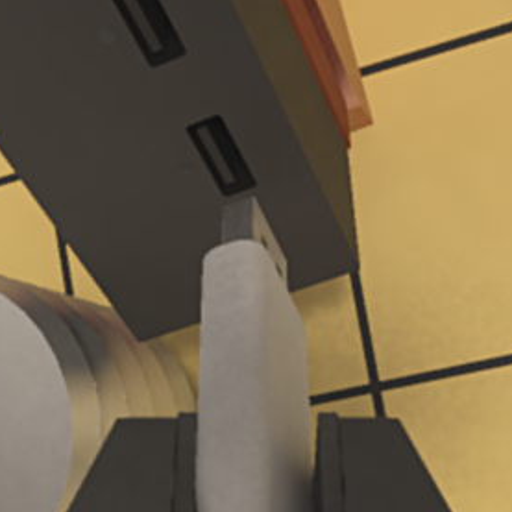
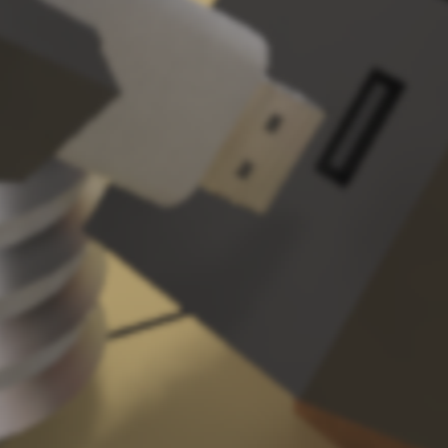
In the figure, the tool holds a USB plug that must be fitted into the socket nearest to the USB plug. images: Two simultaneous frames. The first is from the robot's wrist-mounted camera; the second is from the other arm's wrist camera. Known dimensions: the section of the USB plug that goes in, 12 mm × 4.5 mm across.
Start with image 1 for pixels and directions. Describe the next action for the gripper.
Move the USB plug 4.5 mm left and 4.6 mm closer to the camera. Then push it straight in.
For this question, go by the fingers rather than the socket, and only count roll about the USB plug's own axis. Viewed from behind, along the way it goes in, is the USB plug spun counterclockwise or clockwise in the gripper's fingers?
counterclockwise
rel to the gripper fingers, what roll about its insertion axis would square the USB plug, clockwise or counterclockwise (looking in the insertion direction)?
clockwise
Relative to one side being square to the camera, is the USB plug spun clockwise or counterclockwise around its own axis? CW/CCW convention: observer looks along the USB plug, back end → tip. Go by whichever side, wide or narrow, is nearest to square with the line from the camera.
counterclockwise
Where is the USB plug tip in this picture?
(255, 234)
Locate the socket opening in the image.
(222, 157)
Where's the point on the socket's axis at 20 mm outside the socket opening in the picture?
(220, 252)
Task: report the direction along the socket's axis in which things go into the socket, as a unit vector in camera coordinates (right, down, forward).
[0.00, -0.75, 0.66]
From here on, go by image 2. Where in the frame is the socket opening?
(359, 127)
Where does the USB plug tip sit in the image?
(280, 154)
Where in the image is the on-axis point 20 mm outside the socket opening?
(238, 62)
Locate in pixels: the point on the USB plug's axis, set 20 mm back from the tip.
(149, 89)
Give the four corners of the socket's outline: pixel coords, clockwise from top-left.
(373, 64), (409, 83), (345, 191), (311, 169)
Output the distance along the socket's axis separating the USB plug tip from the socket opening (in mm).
10.7 mm
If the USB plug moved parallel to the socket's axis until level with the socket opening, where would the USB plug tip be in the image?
(344, 186)
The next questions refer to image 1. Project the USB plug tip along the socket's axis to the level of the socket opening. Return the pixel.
(254, 185)
